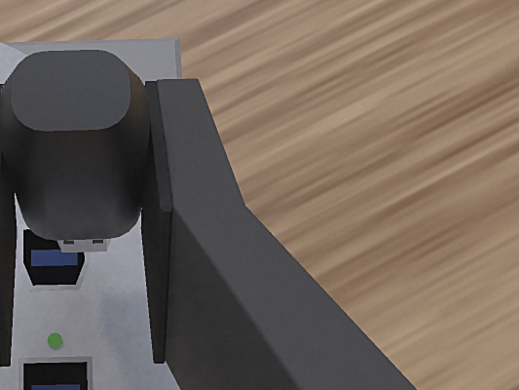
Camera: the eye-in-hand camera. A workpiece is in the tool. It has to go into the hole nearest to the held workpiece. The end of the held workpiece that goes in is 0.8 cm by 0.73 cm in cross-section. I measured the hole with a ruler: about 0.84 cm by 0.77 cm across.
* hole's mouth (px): x=53, y=256
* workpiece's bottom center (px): x=83, y=224
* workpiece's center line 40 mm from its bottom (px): x=72, y=112
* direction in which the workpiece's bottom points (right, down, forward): [0.04, 0.41, 0.91]
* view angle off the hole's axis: 10°
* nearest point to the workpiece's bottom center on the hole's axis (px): x=50, y=239
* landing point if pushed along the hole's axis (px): x=84, y=242
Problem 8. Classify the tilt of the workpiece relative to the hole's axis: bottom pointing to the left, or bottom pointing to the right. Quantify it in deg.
right, 1°
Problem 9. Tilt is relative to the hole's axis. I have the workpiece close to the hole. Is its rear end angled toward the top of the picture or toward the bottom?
Top
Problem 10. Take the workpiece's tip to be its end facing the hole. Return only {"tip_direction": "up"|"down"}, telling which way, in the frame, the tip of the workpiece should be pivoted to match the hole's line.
{"tip_direction": "up"}
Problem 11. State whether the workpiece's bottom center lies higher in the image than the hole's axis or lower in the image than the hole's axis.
higher
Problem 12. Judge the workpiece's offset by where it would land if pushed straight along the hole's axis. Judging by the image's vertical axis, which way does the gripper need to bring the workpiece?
Down
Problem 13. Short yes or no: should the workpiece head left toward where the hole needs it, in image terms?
Yes
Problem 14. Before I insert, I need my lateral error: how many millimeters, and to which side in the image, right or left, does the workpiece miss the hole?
4.2 mm, right
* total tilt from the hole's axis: 3°
